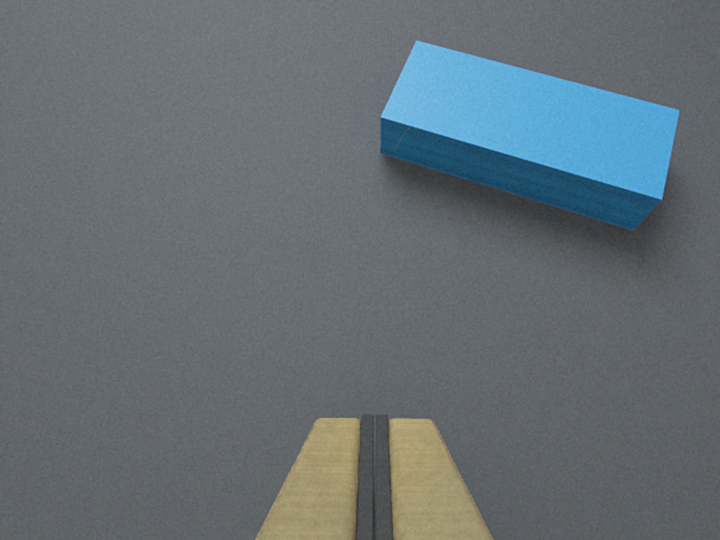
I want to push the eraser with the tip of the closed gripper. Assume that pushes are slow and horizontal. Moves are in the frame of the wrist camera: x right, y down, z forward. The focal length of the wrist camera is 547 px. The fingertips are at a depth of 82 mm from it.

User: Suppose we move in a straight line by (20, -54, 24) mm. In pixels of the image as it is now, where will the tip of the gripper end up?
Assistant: (472, 120)

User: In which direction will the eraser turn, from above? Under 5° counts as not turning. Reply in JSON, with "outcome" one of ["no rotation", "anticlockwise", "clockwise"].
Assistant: {"outcome": "clockwise"}

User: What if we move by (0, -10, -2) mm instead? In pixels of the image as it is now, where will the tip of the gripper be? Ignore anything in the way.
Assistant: (375, 376)
